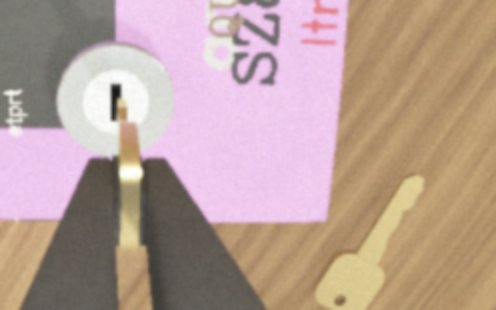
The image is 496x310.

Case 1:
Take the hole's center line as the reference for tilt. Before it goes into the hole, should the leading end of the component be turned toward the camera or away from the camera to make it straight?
away
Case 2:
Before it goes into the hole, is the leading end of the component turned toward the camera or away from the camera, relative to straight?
toward
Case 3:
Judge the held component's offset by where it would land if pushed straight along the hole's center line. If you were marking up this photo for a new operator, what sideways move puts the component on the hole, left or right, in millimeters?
Left, 1 mm
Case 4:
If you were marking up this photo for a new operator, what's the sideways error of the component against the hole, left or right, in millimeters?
Right, 1 mm
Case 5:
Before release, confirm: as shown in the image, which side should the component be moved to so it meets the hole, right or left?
Left
